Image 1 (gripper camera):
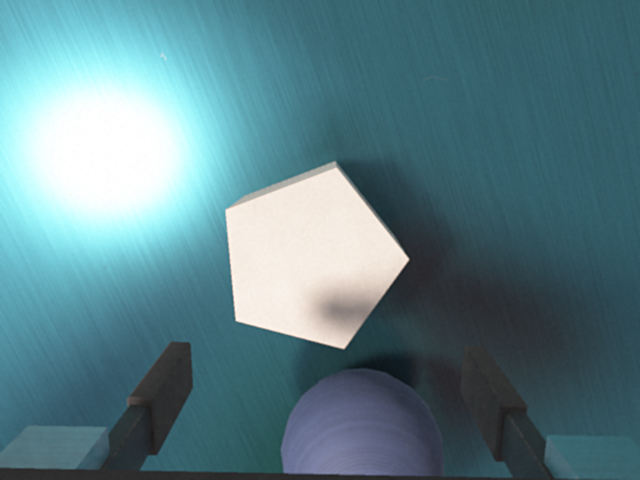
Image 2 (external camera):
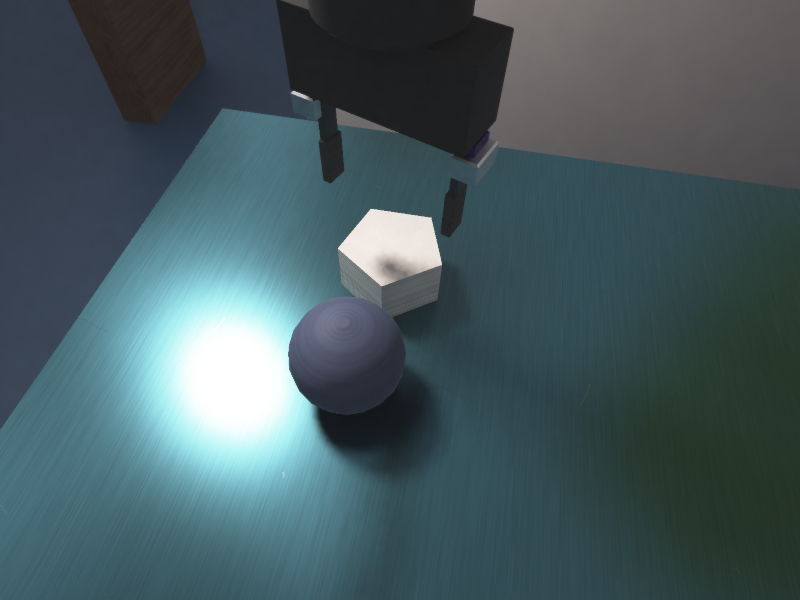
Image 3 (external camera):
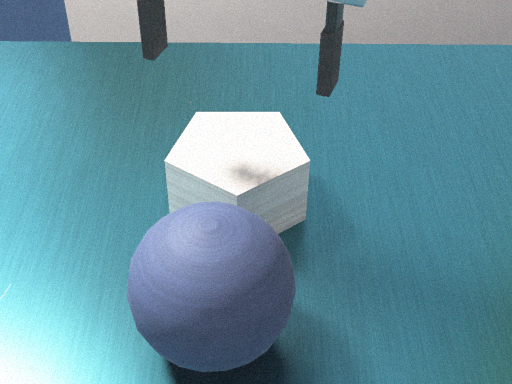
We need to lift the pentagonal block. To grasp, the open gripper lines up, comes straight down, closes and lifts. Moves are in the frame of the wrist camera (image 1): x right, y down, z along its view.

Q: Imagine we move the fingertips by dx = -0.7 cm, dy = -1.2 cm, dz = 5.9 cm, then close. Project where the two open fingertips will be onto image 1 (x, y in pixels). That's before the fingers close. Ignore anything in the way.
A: [213, 295] and [398, 297]

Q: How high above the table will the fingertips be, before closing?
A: 3.3 cm

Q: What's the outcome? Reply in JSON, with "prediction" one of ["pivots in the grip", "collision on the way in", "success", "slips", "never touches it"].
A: {"prediction": "success"}

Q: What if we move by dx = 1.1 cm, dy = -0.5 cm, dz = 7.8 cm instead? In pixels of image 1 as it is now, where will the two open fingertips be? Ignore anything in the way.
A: [266, 307] and [434, 309]

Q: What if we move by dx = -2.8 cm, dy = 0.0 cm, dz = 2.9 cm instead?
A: [133, 342] and [352, 345]

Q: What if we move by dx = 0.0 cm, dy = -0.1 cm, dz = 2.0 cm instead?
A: [210, 345] and [443, 349]

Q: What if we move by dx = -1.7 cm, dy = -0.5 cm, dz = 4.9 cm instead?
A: [182, 317] and [377, 320]

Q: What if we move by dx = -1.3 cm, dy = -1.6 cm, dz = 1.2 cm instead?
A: [160, 302] and [405, 305]

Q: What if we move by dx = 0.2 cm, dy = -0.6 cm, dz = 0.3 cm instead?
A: [201, 340] and [465, 344]

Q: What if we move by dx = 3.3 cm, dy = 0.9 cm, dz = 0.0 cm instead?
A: [313, 397] and [583, 402]
